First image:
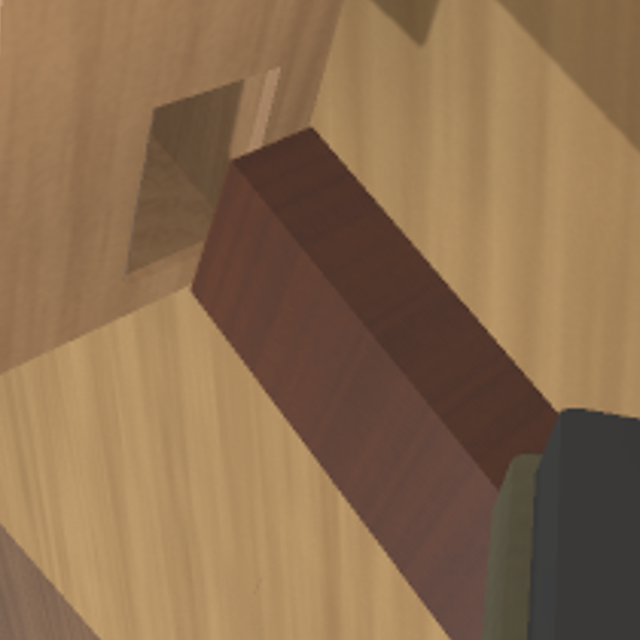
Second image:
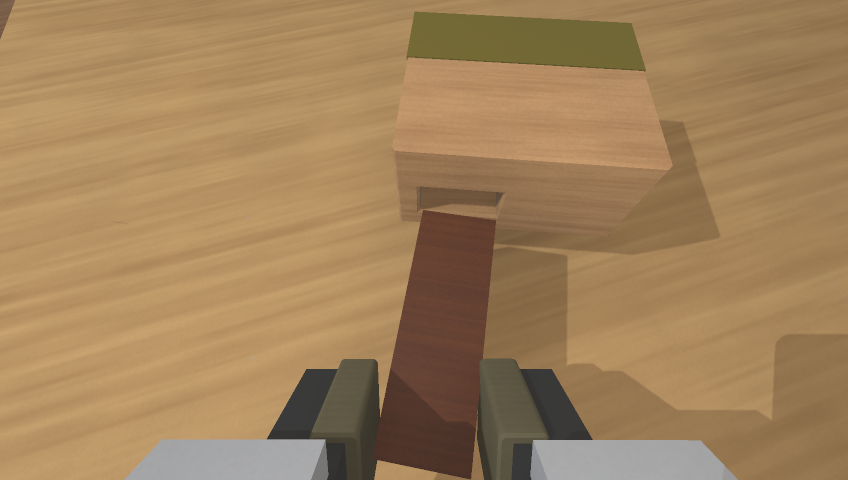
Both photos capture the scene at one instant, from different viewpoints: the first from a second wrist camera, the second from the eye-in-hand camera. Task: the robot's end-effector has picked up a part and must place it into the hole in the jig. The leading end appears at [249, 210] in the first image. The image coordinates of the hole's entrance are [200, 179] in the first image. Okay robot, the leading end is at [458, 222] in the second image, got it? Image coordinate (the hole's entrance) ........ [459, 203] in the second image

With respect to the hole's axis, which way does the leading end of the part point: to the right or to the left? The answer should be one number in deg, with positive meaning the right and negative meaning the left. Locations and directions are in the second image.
4.8

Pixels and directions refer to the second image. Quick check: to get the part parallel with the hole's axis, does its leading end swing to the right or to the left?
Left

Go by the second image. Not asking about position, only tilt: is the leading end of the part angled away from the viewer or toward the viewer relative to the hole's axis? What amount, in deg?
Toward, 1.1°

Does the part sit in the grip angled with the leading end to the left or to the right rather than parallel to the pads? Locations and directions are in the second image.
Right

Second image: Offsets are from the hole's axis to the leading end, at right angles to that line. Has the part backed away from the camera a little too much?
Yes

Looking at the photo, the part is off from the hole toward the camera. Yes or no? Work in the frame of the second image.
No

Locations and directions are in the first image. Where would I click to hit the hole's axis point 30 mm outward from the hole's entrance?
[401, 421]

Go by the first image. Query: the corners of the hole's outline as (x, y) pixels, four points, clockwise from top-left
[160, 112], [272, 74], [233, 234], [130, 280]

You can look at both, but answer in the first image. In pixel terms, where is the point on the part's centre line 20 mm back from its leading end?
[382, 377]

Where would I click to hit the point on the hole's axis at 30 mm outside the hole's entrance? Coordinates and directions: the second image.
[453, 308]

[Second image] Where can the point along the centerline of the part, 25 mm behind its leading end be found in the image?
[444, 311]

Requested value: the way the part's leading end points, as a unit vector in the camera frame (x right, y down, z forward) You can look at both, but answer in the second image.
[0.17, -0.88, 0.44]

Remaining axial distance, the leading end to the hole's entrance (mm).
5 mm

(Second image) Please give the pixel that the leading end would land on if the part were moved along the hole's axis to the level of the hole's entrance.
[458, 206]

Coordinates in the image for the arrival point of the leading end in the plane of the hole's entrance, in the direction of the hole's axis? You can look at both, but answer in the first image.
[217, 172]
